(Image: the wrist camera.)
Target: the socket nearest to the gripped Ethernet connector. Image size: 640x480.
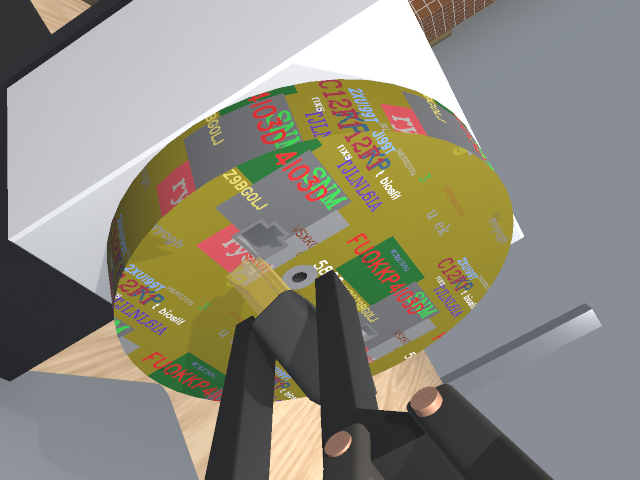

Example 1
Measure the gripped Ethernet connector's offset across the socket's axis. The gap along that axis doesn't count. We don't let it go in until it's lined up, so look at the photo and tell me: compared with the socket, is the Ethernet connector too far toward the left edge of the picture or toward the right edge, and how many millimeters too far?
Toward the left edge, 5.8 mm
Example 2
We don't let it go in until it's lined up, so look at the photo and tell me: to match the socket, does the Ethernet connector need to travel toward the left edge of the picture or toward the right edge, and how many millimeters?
Toward the right edge, 5.8 mm
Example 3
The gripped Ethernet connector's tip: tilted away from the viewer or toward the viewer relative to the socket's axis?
Toward
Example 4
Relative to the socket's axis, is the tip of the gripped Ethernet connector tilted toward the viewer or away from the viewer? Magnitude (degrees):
4 degrees toward
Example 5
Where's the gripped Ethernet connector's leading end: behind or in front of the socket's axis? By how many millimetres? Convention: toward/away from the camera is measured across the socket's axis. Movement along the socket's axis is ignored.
2.0 mm behind
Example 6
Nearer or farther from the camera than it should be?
farther
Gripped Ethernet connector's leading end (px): (246, 274)
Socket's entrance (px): (260, 241)
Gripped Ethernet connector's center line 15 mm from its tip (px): (281, 314)
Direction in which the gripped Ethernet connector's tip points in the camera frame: [-0.61, -0.62, 0.50]
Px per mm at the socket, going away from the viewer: 2.6
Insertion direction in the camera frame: [-0.28, -0.72, 0.63]
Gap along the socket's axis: 7.6 mm
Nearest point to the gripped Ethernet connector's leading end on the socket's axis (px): (267, 263)
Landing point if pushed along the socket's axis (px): (240, 252)
